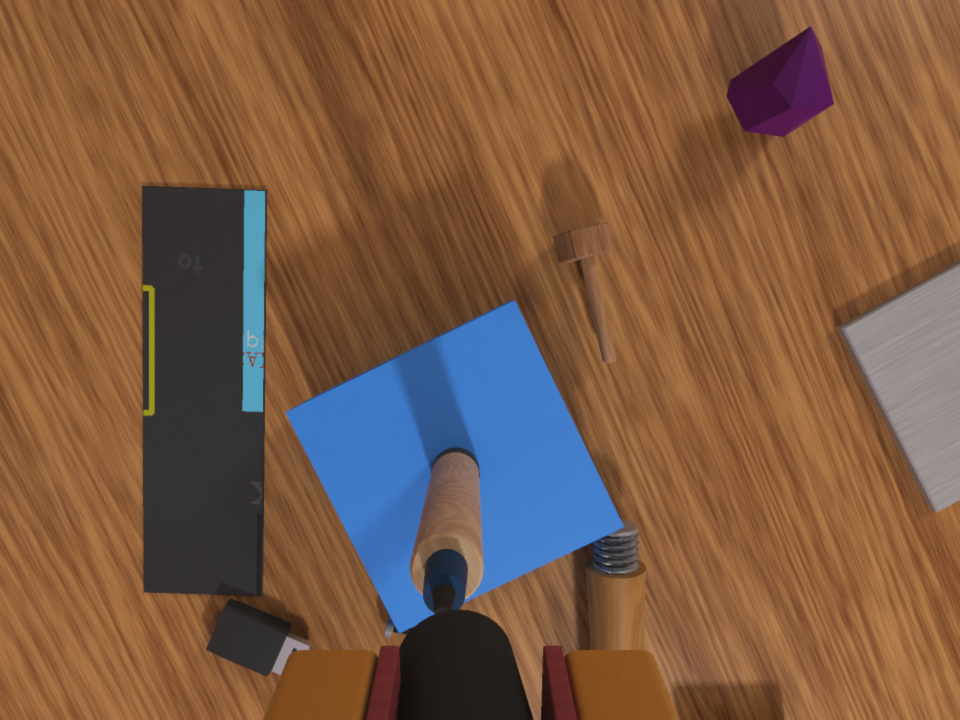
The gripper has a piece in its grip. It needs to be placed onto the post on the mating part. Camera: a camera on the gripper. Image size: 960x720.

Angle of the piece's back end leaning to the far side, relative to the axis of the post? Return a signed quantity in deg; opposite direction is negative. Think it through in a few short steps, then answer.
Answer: If it were straight, the piece would be seen about 30° from end-on
It's seen about 36° from end-on
Its back end leans 36 - 30 = 6° to the far side, so its leading end points to the near side
Final answer: +6
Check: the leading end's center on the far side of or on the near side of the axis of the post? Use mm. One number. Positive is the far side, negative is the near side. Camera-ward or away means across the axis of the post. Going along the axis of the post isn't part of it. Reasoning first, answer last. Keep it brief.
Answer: Leading end at (454, 662), post at (442, 614)
Gap along the axis ≈ 30.6 mm
Pushed straight on, it lands at (459, 556)
Its miss has a component of 59.0 px to the near side
Scale that way ≈ 5.99 px/mm
Offset = 59.0 / 5.99 = 9.8 mm
Final answer: -9.8
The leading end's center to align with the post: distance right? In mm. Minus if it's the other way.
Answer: -2.1
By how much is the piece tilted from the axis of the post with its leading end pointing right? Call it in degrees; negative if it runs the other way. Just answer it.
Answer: -8
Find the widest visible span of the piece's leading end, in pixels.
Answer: 119 px
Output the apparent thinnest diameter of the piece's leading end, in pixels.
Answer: 105 px
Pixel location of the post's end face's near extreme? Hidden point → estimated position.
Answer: (442, 606)
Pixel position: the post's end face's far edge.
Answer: (441, 621)
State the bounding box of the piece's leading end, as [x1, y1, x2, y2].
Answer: [395, 608, 512, 715]
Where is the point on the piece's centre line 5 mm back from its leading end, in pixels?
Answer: (459, 693)
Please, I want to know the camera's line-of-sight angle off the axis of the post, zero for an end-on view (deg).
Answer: 27°
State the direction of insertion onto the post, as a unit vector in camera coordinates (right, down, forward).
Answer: [0.00, -0.07, 1.00]
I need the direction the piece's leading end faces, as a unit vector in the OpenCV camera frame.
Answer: [-0.12, -0.16, 0.98]
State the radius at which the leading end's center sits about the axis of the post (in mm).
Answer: 10.1 mm
